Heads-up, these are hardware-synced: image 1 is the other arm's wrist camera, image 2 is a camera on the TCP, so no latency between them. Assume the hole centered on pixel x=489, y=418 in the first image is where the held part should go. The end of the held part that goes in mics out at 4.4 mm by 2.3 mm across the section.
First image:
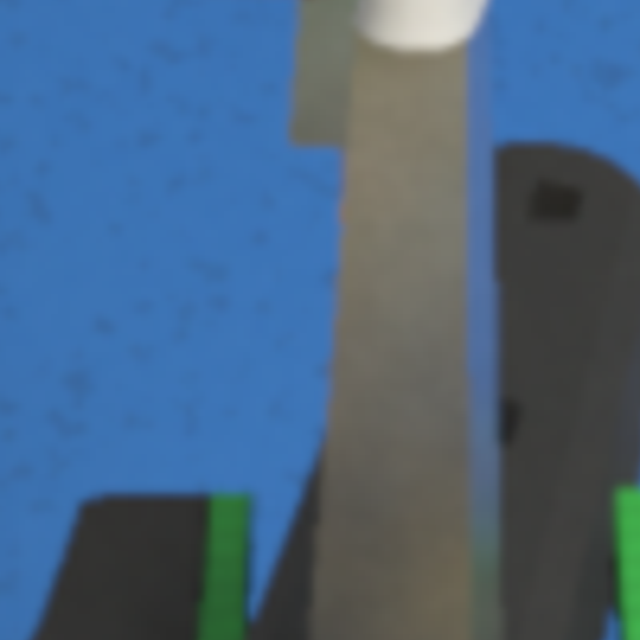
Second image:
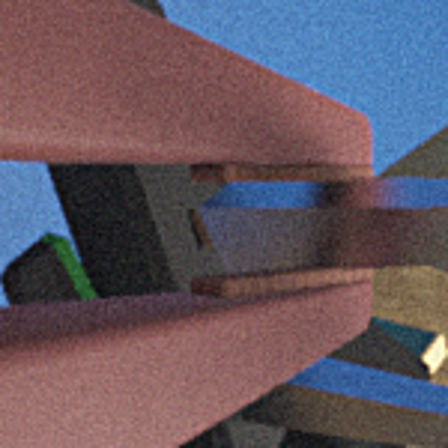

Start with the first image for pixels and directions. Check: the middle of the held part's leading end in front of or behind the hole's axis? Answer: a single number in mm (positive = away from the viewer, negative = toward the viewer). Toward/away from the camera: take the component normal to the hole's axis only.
5
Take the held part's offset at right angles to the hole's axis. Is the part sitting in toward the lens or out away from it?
out
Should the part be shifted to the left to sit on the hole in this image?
No
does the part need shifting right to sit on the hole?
yes
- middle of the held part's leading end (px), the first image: (369, 206)
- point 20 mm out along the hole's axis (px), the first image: (504, 47)
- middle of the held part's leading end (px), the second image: (203, 224)
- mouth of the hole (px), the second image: (201, 225)
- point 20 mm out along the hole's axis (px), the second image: (330, 232)
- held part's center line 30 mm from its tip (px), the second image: (442, 221)
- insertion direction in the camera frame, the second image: [-0.77, 0.00, 0.64]
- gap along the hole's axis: 9 mm
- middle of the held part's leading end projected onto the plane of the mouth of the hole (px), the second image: (151, 222)
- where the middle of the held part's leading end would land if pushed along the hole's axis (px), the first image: (365, 363)
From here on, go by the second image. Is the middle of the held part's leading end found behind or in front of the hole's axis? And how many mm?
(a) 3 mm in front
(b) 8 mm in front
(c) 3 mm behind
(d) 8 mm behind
b
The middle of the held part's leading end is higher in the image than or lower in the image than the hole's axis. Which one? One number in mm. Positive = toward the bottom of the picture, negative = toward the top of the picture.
0
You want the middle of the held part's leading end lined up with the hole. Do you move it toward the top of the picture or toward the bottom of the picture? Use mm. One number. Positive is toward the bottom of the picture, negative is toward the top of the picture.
0
